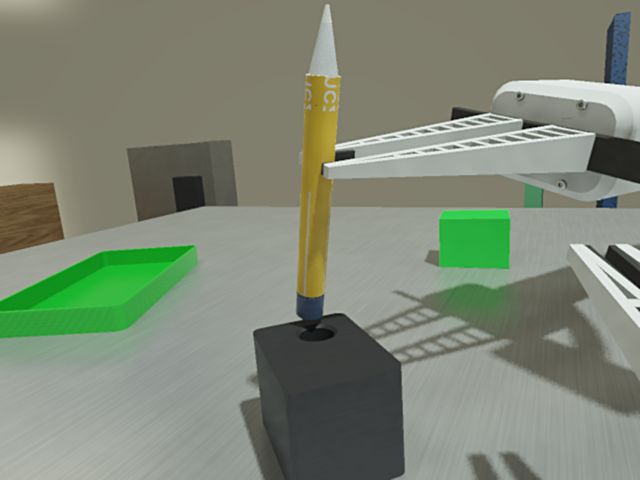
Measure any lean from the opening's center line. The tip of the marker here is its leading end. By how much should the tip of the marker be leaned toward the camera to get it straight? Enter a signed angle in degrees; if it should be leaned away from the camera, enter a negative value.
11°

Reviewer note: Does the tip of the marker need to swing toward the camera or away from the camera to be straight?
The tip needs to swing 11° toward the camera.

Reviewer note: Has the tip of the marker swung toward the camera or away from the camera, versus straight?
The tip has swung 11° away from the camera.

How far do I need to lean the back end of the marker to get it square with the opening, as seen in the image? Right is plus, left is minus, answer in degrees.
-7°

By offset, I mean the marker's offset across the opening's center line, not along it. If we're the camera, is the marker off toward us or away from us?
away from us

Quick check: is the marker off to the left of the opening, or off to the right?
It's off to the left.
